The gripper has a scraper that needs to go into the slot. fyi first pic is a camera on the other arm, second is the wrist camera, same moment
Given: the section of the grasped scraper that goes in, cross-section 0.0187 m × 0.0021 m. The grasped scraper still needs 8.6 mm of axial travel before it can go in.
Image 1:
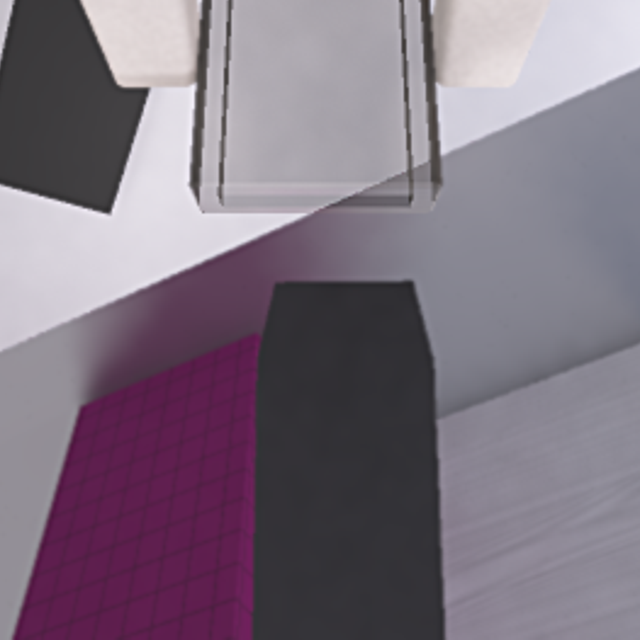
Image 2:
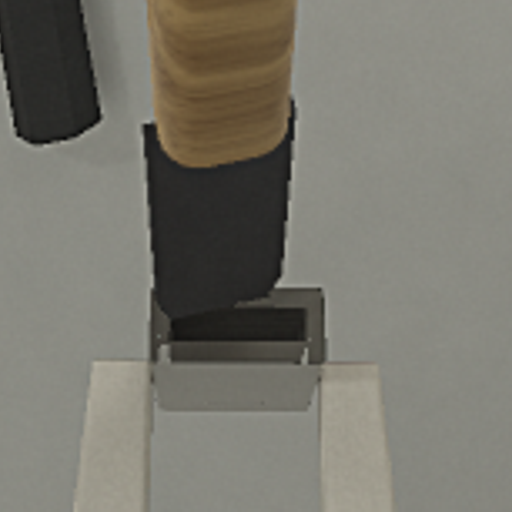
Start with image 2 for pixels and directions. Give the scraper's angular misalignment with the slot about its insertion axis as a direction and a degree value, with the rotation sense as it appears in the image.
anticlockwise 13 deg
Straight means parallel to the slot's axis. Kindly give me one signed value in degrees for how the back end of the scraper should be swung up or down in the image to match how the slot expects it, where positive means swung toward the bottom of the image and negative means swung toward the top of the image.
+10°
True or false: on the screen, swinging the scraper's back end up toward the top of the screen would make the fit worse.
True
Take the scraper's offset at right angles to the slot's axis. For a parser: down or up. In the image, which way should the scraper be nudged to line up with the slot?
down
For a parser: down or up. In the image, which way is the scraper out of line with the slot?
up
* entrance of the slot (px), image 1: [315, 201]
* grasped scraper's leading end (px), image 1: [343, 281]
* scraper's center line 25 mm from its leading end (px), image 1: [346, 541]
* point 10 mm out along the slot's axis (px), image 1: [315, 293]
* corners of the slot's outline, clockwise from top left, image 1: [217, 195], [413, 195], [409, 207], [222, 207]
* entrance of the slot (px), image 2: [237, 323]
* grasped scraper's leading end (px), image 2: [218, 304]
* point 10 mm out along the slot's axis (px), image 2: [238, 308]
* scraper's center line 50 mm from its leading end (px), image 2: [219, 133]
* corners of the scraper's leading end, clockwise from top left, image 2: [168, 312], [266, 289], [267, 297], [169, 319]
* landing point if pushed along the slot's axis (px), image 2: [218, 318]
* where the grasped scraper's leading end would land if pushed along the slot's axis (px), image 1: [342, 203]
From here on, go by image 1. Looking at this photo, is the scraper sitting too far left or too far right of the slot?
It's sitting too far right.
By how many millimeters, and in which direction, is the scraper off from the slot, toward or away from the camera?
1 mm away from the camera
